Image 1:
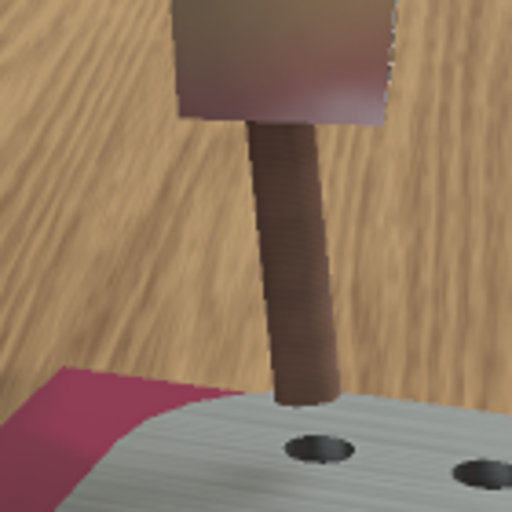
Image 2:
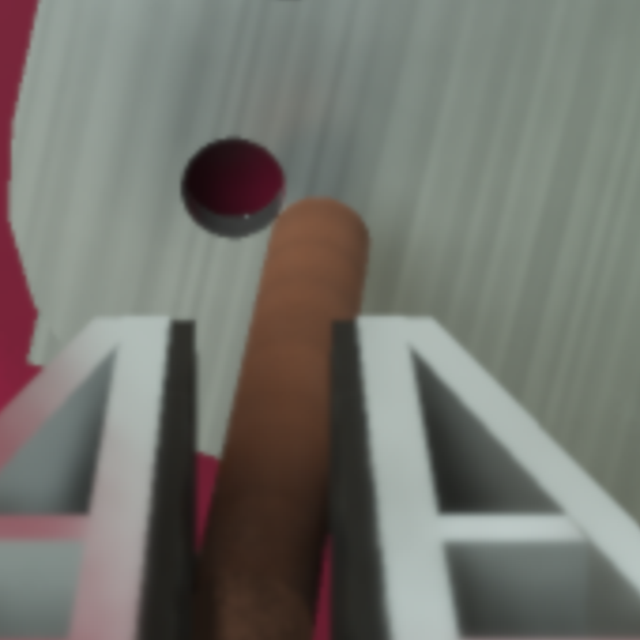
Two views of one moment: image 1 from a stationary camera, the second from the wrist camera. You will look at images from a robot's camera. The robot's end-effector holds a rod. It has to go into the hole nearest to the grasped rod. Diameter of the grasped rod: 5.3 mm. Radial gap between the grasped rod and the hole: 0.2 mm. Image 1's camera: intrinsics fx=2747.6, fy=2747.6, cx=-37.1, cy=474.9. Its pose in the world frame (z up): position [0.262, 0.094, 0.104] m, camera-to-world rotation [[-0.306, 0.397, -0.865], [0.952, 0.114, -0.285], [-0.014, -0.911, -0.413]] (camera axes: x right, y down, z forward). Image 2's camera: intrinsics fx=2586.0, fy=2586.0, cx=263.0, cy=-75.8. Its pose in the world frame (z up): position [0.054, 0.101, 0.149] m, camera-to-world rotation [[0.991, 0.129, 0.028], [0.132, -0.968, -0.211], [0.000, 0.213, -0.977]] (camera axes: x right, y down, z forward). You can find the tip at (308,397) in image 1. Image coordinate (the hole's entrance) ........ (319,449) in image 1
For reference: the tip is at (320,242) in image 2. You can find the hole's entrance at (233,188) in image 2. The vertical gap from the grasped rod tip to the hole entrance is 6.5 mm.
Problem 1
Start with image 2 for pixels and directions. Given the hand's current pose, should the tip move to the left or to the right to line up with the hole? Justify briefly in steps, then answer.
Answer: Tip at (320,242), hole at (233,188)
Gap along the axis ≈ 6.5 mm
Pushed straight in, it lands at (317,203)
Its miss has a component of 83.9 px to the right
Scale that way ≈ 18.21 px/mm
Offset = 83.9 / 18.21 = 4.6 mm
=> left

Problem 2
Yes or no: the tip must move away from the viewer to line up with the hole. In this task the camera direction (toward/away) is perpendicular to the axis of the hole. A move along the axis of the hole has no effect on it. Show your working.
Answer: Image 2: tip at (320,242), hole at (233,188)
Image 1: tip at (308,397), hole at (319,449)
Let g be the gap along the axis, d the offset away from image 2's camera, and s the offset to the right in image 2
s ≈ 4.6 mm
In image 2 it looks 2.7 mm out along the axis: 0.31 g + 0.95 d - 0.05 s = 2.7
In image 1 it looks 4.1 mm out along the axis: 0.92 g + 0.01 d - 0.4 s = 4.1
Solving: g = 6.4 mm, d = 1.0 mm
=> no

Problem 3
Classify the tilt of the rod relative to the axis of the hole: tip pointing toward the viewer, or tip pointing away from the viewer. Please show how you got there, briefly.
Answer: If it were straight, the rod would be seen about 19° from end-on
It's seen about 28° from end-on
Its tail end leans 28 - 19 = 9° away from the viewer, so its tip points toward the viewer
=> toward

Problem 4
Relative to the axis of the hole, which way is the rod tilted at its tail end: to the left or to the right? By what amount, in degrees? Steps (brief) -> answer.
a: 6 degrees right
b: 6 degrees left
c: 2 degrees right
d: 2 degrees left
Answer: Tip at (320,242)
30 mm back along its center line: (258,574)
If it were straight, that would be at (335,485)
The difference has a component of 78.2 px to the left
At about 24.14 px/mm, that's 78.2 / 24.14 = 3.2 mm
Its tail end leans asin(3.2 / 30) = 6° that way, so its tip points to the right
=> b

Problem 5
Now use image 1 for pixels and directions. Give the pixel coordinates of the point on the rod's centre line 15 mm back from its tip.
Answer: (289,213)

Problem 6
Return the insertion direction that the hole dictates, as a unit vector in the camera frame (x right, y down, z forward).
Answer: [0.01, 0.91, 0.41]

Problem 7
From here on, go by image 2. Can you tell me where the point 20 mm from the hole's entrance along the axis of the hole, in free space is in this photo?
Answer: (228,320)

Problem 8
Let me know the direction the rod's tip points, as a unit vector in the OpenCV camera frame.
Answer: [0.11, -0.35, 0.93]

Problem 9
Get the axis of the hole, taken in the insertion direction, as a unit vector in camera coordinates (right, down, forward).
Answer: [0.00, -0.21, 0.98]

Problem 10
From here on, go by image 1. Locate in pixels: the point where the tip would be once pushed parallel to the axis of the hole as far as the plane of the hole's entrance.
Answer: (305,471)

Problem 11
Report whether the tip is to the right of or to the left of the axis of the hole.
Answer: left

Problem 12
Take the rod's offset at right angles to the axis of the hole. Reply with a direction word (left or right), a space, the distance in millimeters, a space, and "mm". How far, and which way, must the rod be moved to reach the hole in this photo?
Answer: right 1.1 mm
